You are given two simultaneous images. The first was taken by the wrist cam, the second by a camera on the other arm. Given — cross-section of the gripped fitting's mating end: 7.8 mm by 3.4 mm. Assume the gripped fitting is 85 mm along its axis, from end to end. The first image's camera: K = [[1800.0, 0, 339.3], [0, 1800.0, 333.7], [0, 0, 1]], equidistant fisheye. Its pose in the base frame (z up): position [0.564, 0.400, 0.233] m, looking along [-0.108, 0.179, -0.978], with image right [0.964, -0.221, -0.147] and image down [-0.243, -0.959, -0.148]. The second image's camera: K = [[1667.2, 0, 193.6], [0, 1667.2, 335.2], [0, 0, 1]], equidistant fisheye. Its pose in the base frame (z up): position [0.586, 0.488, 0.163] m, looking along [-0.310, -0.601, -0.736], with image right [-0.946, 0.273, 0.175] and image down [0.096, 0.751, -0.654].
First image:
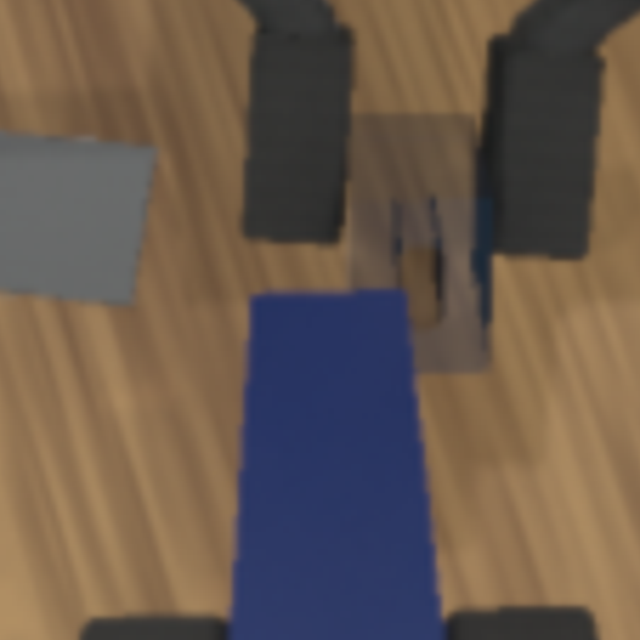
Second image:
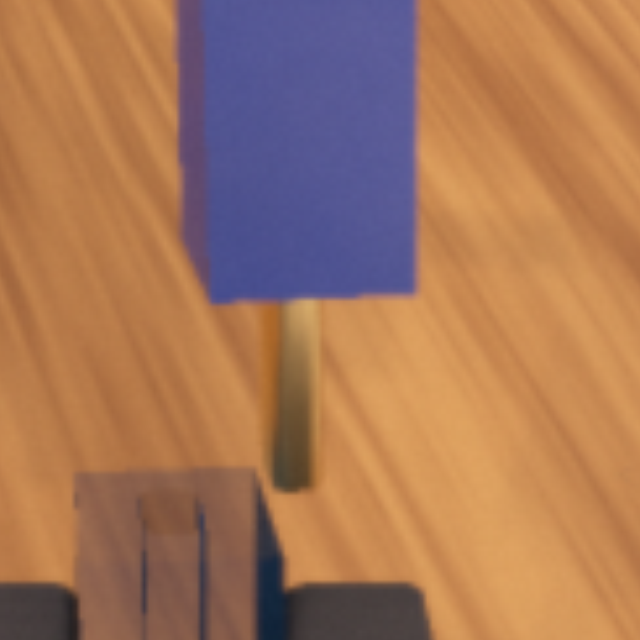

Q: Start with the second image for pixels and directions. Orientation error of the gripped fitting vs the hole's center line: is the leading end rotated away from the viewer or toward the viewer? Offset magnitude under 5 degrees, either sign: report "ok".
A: ok

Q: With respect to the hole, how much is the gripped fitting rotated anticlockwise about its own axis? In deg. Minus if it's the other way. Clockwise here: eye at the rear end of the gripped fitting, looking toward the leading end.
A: 1

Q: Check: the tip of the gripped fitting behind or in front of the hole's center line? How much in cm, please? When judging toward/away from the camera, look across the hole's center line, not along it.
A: 0.42 cm behind

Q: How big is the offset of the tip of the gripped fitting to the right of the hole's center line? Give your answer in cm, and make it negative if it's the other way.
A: 0.79

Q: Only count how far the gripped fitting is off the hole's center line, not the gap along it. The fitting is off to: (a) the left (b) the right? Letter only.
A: b
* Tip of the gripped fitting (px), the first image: [329, 329]
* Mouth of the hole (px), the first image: [421, 288]
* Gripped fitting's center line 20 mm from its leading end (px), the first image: [332, 440]
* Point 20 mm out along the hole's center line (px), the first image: [433, 391]
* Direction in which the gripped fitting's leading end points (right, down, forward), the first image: [-0.02, -0.45, 0.89]
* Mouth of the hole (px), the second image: [172, 511]
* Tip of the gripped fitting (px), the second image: [291, 474]
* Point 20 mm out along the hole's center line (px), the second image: [165, 209]
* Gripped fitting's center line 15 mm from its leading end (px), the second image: [288, 255]
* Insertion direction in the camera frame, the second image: [0.02, 0.97, 0.25]
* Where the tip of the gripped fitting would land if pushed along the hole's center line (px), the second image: [291, 489]
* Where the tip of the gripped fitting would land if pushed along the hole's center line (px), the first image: [329, 324]
